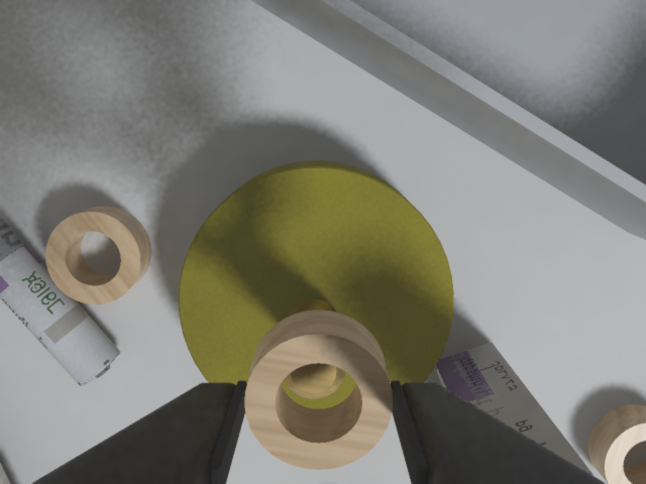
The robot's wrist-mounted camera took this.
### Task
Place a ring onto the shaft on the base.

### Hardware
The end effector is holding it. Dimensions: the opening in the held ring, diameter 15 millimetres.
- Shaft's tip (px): [313, 372]
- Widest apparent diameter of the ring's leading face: 134 px
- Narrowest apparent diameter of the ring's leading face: 123 px
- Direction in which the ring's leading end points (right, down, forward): [0.00, -0.23, 0.97]
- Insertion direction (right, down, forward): [0.00, -0.18, 0.98]
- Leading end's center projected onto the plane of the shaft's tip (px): [318, 352]
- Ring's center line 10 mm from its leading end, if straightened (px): [318, 394]
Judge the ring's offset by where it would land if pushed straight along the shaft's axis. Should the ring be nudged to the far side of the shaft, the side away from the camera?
Yes
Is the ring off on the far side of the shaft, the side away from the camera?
No
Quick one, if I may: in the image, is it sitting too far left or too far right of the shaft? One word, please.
right
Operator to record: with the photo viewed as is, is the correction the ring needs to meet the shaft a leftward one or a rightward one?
Leftward
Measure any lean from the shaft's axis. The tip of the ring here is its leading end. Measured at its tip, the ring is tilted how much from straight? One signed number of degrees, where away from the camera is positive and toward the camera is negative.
-3°
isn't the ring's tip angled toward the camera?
yes
